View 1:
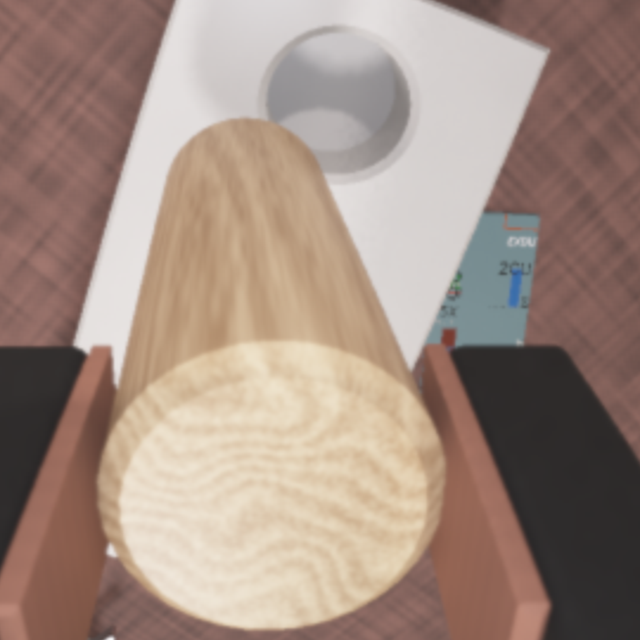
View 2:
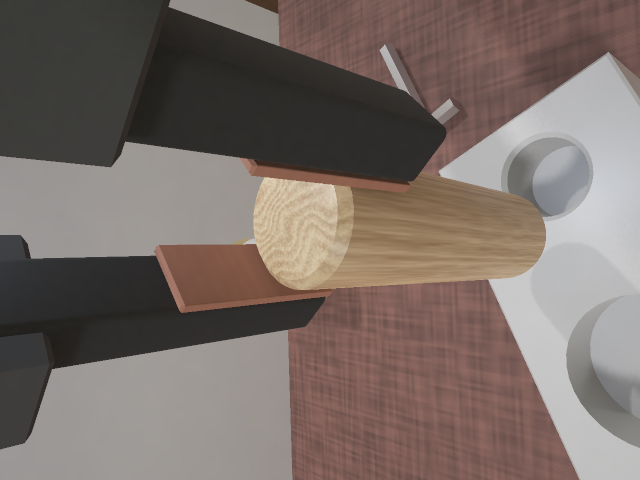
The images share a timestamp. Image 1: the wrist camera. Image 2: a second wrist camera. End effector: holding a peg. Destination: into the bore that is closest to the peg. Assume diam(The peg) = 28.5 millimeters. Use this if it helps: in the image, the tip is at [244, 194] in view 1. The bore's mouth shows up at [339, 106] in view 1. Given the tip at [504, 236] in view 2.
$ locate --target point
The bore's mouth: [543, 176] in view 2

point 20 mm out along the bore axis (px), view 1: [348, 124]
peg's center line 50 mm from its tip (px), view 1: [254, 298]
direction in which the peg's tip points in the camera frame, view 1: [-0.05, -0.44, 0.90]
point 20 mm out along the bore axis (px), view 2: [519, 171]
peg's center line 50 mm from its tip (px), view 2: [422, 228]
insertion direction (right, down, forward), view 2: [0.73, 0.00, 0.68]
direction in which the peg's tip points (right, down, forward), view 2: [0.71, 0.03, 0.71]
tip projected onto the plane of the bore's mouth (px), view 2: [532, 236]
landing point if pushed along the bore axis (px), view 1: [247, 165]

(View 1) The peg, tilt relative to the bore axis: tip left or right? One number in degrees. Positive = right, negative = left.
-2.8

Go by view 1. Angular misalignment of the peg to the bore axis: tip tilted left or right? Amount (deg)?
left, 2.8°

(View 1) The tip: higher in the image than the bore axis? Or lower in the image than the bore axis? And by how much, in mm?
lower, 12 mm

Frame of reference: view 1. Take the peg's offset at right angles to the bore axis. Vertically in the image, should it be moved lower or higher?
Higher

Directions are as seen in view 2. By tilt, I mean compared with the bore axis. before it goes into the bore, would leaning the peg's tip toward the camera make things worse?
no

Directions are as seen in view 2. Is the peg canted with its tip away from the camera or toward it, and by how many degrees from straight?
Tip away from the camera, 1.7°

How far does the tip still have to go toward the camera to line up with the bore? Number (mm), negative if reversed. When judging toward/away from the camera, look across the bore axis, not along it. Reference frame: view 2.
0

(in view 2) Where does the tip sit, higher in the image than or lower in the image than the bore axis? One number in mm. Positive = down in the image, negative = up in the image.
+22

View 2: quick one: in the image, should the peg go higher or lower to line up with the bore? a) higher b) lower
a
